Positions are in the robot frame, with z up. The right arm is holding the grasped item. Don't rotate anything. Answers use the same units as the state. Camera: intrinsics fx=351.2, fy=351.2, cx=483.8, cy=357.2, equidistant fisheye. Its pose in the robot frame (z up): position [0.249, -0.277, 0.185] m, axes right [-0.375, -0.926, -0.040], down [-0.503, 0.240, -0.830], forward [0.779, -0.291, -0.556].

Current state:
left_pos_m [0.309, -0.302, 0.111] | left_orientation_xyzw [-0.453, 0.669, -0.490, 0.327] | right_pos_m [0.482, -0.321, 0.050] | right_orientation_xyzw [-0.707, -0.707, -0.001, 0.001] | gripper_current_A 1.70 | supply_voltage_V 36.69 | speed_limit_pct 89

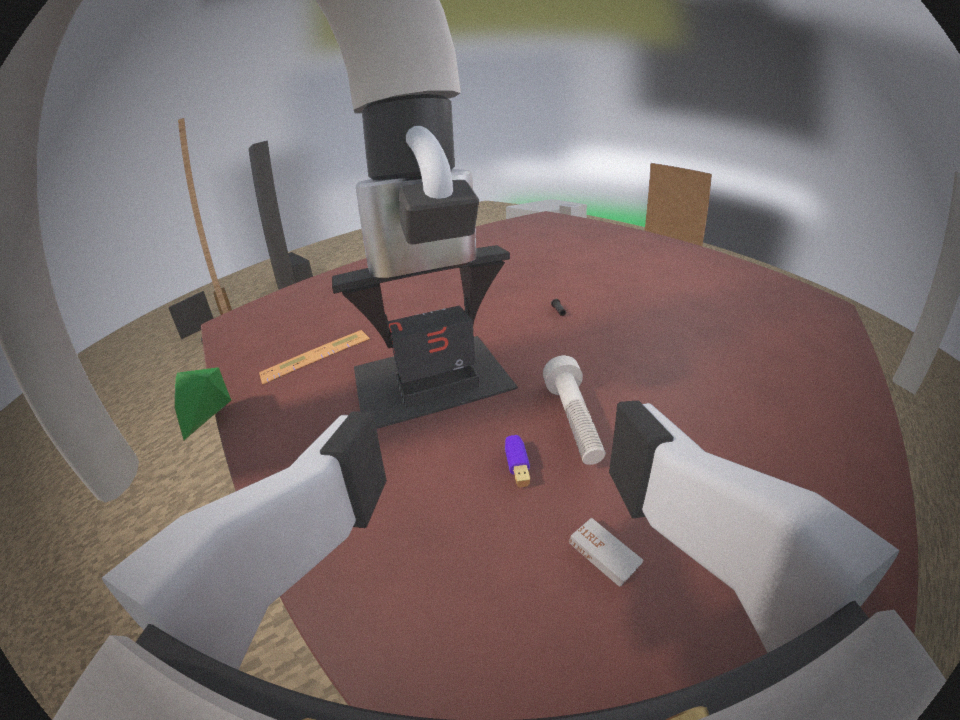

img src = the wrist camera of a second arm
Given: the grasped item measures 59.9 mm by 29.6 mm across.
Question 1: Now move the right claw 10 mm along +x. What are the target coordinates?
[0.492, -0.321, 0.050]
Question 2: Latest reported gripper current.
1.70 A
